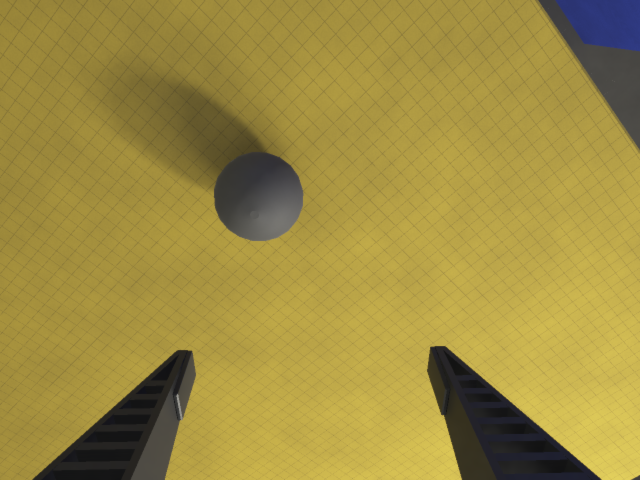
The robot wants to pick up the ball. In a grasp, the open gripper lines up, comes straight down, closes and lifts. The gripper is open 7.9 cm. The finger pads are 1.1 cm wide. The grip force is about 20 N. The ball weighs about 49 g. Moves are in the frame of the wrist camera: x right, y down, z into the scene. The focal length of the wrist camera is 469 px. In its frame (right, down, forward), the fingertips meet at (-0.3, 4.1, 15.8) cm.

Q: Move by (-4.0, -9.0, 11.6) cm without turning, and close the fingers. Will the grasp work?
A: No

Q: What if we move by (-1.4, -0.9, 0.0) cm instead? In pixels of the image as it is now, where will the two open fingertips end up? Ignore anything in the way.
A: (152, 335) and (386, 331)

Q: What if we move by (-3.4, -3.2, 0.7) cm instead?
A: (103, 266) and (327, 263)
